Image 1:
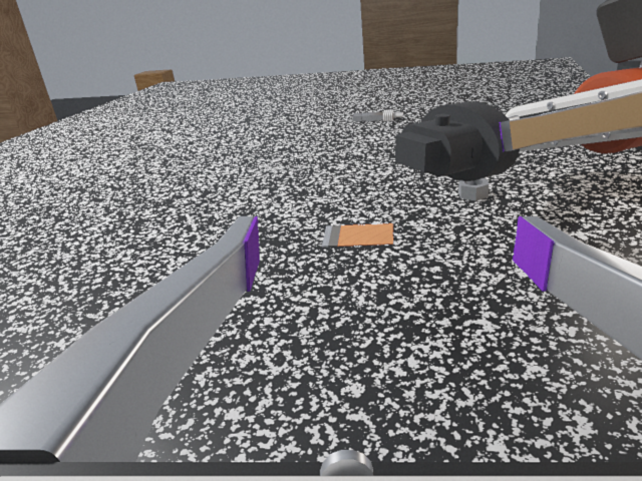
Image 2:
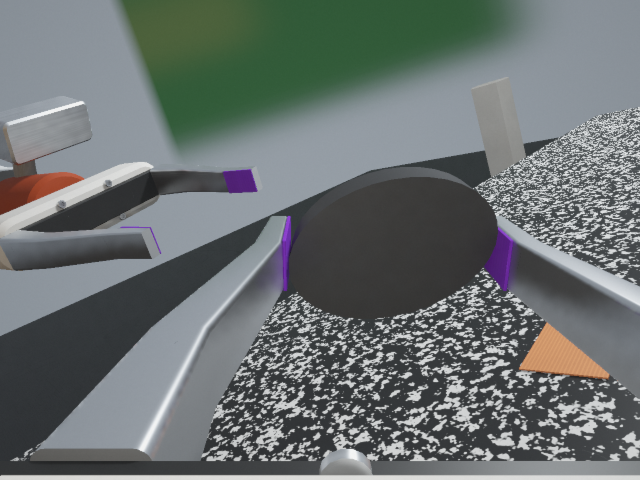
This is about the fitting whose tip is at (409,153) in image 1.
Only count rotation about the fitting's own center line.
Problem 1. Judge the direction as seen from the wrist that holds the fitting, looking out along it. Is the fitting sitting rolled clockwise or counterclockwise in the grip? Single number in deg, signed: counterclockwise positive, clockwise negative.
18
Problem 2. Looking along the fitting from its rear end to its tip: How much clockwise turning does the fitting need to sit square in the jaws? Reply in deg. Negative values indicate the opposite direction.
18
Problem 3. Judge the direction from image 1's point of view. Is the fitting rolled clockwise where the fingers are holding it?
Yes
